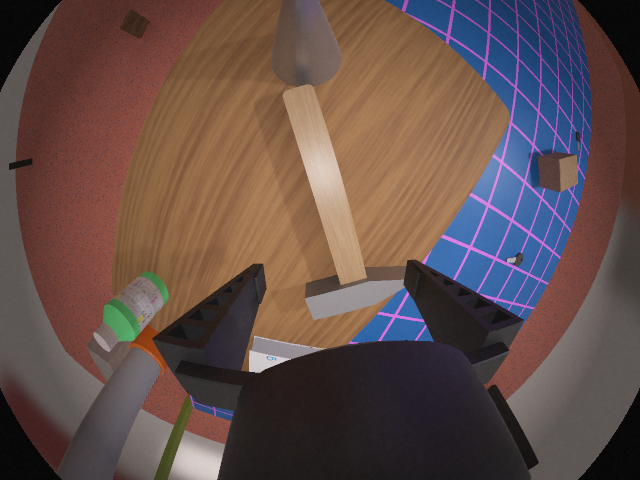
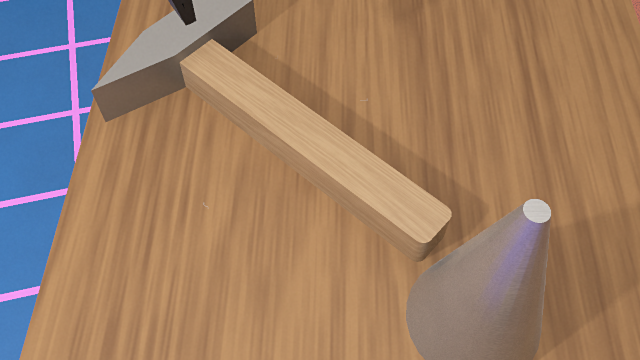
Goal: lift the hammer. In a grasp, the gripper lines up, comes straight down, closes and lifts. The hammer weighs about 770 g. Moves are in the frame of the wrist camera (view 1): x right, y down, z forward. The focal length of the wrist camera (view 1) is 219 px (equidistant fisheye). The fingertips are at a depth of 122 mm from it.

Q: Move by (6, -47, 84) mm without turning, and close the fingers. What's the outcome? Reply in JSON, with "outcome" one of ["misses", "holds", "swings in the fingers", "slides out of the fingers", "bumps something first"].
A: {"outcome": "swings in the fingers"}
